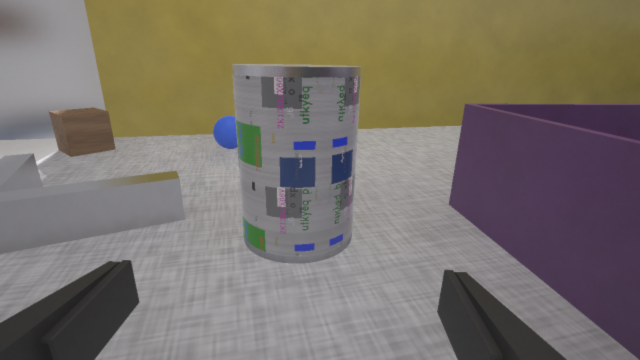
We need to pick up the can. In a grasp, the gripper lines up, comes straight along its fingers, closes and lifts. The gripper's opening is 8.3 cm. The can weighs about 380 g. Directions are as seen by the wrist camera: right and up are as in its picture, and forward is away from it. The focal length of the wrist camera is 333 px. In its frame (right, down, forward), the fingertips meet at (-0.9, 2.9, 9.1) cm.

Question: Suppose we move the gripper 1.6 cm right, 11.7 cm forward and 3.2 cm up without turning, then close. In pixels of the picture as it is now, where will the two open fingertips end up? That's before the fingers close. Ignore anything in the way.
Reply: (265, 173) and (398, 176)

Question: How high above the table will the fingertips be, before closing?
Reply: 4.6 cm

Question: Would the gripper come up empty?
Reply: Yes

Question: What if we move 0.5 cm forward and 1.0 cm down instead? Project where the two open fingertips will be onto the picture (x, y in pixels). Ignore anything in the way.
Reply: (145, 309) and (433, 319)
